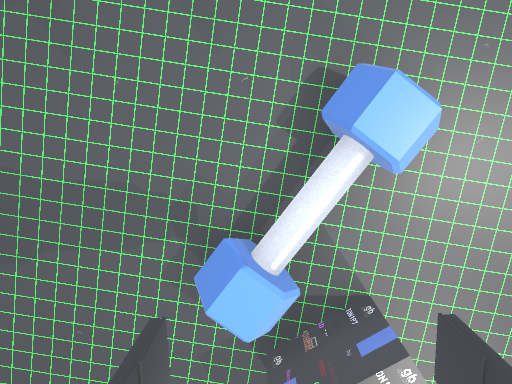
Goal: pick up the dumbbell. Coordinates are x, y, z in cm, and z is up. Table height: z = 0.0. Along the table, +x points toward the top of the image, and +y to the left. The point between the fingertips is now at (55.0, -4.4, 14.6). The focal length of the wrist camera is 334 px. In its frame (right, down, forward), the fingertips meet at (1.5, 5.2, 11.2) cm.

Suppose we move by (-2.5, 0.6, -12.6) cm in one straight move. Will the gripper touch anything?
Yes

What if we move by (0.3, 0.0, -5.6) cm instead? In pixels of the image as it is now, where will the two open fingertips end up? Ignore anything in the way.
(200, 274) and (379, 271)

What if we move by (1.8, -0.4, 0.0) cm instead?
(179, 300) and (454, 296)
